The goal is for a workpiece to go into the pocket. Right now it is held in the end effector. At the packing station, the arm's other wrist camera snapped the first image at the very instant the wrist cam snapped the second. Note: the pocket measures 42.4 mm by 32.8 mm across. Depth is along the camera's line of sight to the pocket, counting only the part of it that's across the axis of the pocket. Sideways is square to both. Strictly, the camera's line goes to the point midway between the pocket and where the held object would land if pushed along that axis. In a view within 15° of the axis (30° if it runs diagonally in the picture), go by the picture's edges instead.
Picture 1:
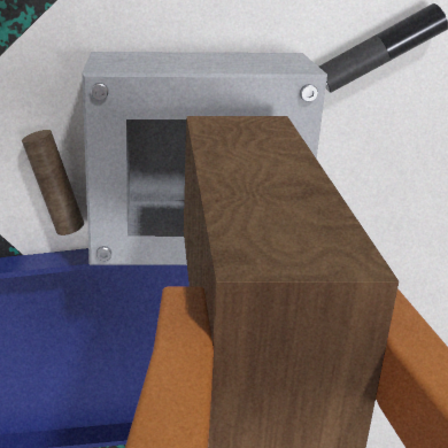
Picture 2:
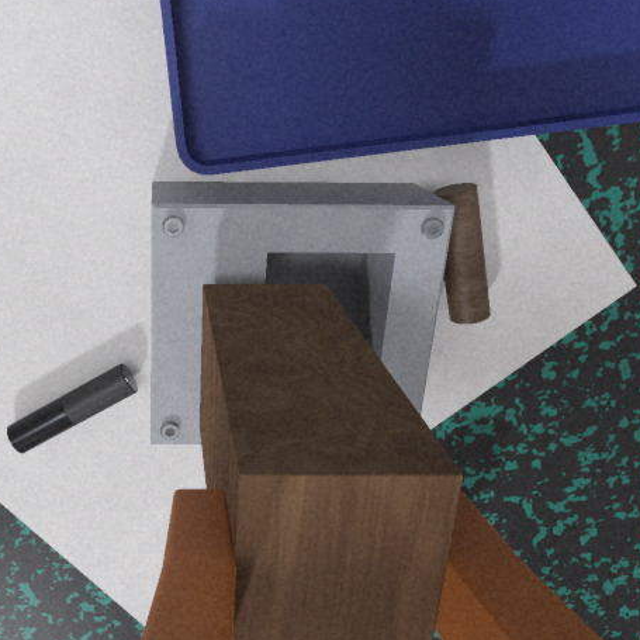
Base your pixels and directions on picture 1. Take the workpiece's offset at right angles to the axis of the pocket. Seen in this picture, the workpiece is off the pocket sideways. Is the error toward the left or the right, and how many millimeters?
Toward the right, 18 mm
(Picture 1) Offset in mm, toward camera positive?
1 mm
